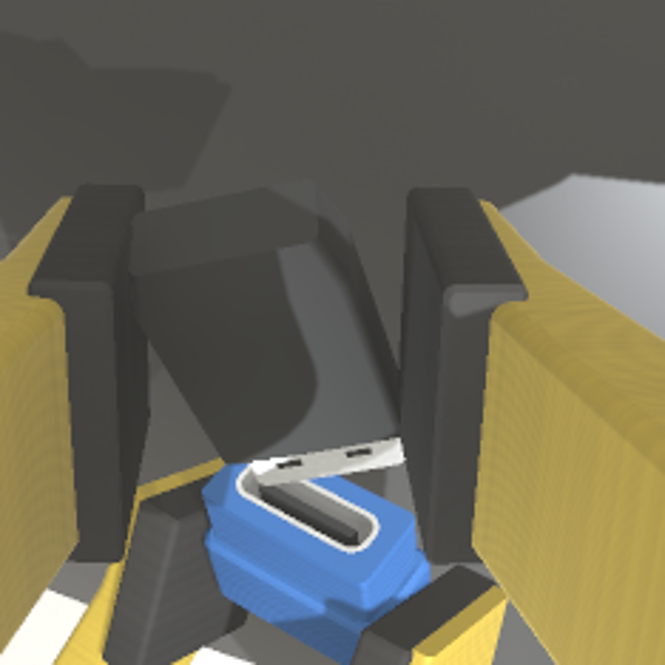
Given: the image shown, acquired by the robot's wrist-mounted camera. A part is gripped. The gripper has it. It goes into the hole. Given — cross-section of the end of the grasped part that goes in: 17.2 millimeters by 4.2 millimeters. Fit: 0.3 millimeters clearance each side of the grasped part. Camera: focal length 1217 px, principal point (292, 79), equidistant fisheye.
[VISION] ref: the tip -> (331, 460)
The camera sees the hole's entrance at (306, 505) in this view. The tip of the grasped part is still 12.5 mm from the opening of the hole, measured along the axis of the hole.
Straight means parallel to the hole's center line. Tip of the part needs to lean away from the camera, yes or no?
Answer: No
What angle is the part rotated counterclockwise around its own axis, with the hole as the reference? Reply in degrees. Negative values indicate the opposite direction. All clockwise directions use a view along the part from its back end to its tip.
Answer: 37
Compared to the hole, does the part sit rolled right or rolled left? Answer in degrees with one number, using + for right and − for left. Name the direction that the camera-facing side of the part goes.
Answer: 37
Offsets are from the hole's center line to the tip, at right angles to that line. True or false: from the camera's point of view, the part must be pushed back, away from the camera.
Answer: True
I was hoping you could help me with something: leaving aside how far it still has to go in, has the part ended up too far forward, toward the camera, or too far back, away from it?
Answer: forward
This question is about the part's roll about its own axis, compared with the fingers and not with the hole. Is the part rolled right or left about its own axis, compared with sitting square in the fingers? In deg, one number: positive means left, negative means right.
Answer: -2
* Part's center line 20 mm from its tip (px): (285, 362)
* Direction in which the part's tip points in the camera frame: [0.25, 0.71, 0.65]
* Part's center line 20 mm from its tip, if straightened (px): (314, 342)
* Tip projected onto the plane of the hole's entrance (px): (341, 520)
